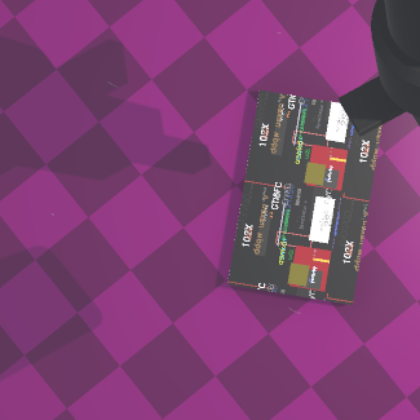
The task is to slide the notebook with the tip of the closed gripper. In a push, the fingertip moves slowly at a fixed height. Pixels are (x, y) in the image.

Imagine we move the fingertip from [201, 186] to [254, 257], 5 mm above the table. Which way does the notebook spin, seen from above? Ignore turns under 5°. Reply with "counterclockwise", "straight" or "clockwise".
counterclockwise
